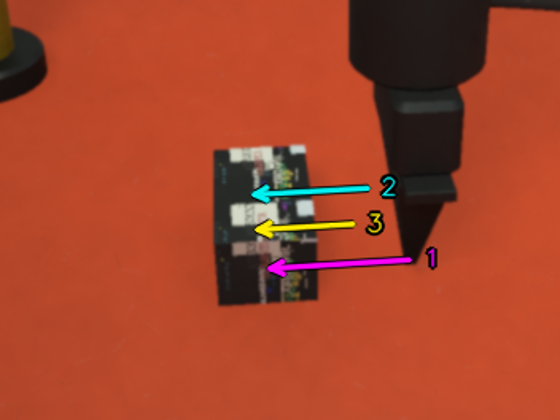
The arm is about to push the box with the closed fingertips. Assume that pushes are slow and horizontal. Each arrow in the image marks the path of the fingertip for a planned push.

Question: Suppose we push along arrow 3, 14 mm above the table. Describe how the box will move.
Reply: It slides along with almost no turn.
